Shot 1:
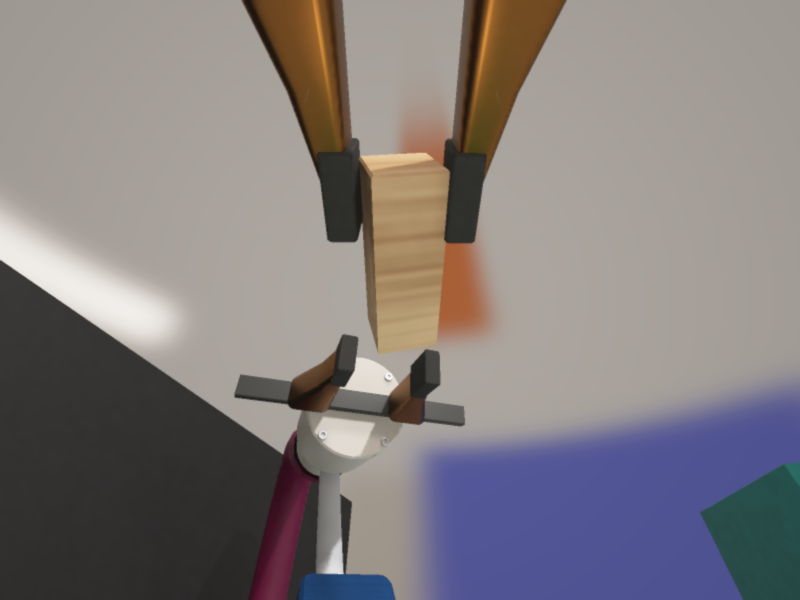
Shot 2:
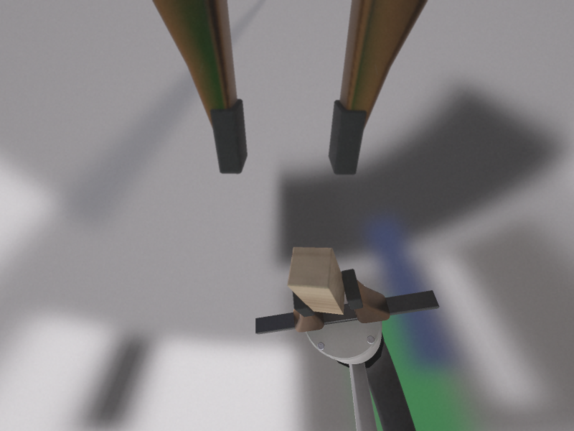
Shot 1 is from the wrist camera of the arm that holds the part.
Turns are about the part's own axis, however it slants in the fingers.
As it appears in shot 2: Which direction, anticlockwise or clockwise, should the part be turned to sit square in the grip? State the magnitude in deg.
anticlockwise, 14.6°
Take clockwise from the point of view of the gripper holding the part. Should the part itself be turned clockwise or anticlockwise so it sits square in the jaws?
clockwise
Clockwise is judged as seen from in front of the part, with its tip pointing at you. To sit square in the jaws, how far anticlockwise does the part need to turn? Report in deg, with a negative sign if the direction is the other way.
14.6
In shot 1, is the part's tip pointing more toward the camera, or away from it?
away
